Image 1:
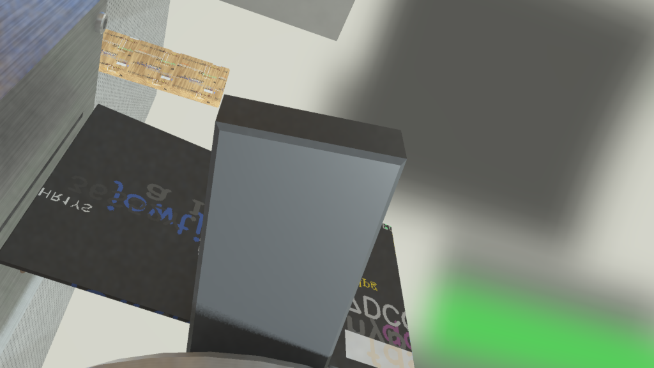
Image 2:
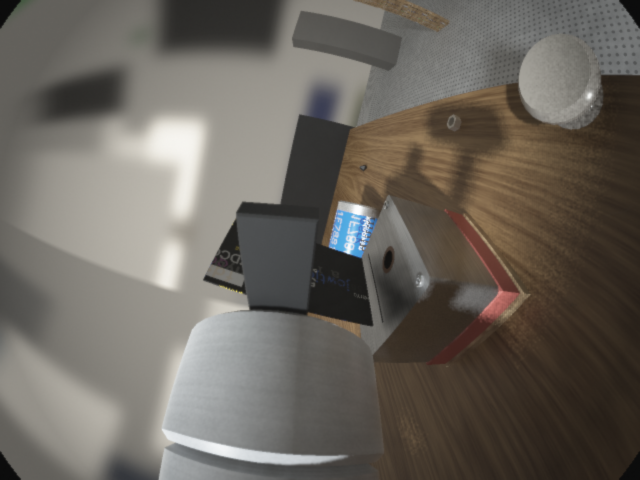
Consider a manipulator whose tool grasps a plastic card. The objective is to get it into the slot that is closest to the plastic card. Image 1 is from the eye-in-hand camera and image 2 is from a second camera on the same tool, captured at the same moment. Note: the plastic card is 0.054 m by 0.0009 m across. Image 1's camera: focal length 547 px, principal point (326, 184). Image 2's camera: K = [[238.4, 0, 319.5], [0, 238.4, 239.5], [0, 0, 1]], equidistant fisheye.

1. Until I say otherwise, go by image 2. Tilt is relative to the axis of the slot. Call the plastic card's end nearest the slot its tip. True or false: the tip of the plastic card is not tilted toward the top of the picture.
True
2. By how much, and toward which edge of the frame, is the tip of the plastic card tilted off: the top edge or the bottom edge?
6° toward the bottom edge
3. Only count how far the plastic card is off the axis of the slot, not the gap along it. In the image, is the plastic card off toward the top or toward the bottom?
Bottom
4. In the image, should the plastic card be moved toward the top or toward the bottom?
Top
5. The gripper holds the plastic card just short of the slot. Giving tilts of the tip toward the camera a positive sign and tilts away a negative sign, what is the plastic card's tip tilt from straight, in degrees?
-6°
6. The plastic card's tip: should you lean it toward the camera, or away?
toward
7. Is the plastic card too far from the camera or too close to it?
Too far from the camera, by 2.7 mm.
